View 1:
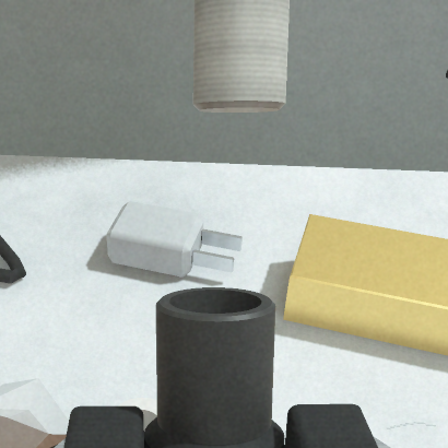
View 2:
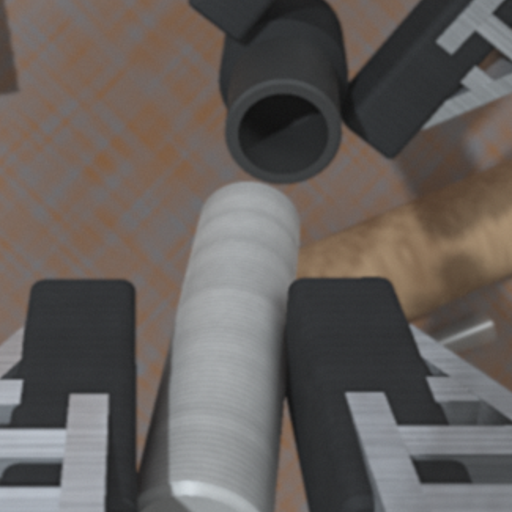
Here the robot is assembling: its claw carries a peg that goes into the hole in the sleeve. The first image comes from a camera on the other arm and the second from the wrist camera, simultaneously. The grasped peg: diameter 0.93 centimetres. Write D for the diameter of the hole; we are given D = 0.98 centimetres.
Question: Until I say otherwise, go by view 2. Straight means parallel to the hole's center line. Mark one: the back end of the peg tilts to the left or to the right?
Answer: left
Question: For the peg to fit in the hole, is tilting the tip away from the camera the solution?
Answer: Yes
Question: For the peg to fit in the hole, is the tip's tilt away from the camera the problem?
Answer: No
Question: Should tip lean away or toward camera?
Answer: away
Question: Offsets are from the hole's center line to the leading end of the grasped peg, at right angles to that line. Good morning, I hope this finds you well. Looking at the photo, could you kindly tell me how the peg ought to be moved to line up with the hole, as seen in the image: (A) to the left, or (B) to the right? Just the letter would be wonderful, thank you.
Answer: B
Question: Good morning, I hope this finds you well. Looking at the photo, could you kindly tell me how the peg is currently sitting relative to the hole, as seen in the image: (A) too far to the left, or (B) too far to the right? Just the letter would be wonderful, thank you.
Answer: A
